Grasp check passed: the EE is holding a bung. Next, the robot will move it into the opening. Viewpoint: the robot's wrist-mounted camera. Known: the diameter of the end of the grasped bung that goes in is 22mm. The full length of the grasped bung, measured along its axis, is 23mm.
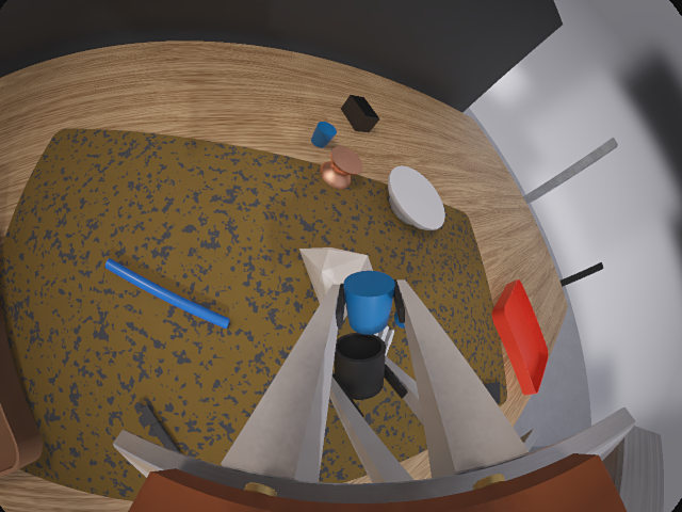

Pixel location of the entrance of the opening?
[359, 346]
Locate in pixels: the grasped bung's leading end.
[368, 321]
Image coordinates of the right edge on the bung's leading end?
[387, 321]
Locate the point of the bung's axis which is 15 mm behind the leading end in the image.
[368, 296]
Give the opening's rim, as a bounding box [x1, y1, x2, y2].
[337, 334, 381, 359]
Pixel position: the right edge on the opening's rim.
[381, 345]
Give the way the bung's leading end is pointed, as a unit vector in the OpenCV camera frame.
[0.04, 0.91, 0.42]
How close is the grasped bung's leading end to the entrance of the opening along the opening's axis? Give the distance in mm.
13.3 mm
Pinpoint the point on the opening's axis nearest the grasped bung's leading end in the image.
[359, 324]
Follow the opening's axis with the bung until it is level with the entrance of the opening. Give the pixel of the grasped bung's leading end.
[368, 343]
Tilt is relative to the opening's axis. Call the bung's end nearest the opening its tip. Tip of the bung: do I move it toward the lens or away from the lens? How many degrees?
Toward the lens, 9.4°
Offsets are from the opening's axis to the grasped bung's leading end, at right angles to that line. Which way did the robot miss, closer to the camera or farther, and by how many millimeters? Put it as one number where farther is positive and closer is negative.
+2.2 mm
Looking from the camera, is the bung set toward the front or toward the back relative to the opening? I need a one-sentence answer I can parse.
It is set toward the back.
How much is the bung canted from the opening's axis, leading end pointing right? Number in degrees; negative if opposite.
-0.7
